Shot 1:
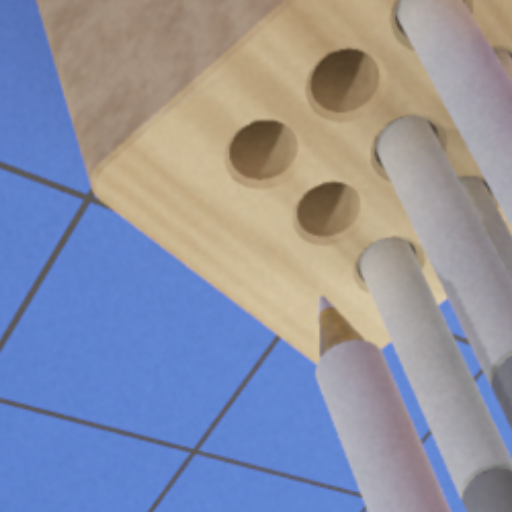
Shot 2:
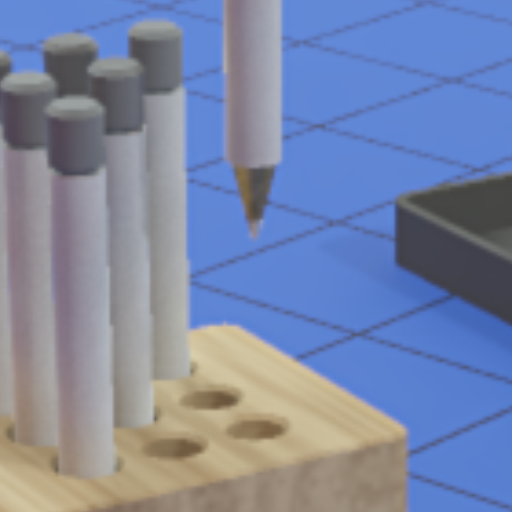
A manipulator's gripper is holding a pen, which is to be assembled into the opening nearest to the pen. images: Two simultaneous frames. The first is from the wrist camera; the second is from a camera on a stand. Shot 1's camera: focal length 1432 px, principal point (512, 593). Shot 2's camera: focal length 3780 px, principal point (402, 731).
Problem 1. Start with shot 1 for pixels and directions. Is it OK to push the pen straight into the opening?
Yes. It's lined up and straight, so slide it straight in.
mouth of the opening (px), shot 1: (265, 154)
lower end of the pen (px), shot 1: (322, 298)
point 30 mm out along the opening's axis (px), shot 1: (324, 297)
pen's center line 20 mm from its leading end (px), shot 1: (367, 410)
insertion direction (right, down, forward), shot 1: [-0.34, -0.76, 0.55]
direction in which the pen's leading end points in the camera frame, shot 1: [-0.34, -0.76, 0.55]
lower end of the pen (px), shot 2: (254, 239)
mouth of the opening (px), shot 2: (254, 426)
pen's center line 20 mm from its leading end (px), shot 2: (253, 110)
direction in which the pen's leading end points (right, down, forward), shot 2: [-0.01, 0.89, 0.45]
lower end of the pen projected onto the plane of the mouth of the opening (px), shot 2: (257, 426)
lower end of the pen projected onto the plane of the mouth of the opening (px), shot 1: (262, 153)
